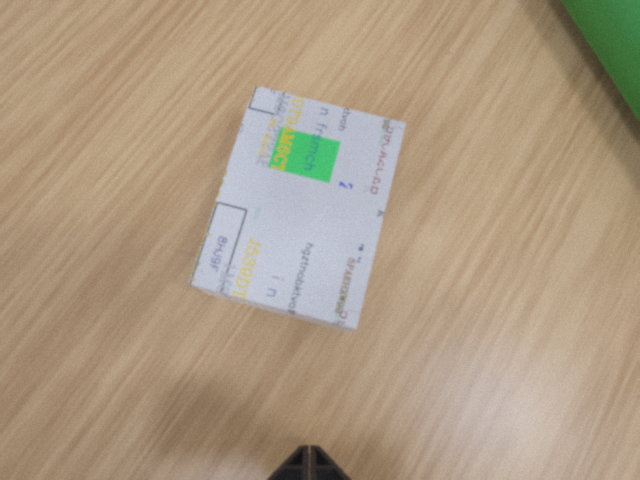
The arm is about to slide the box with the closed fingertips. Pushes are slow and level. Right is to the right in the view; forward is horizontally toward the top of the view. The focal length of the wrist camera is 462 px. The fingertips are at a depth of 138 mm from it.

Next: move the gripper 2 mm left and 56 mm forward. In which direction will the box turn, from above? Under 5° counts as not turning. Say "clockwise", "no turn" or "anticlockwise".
no turn

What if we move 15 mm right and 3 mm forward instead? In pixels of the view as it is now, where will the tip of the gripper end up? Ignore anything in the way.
(358, 445)
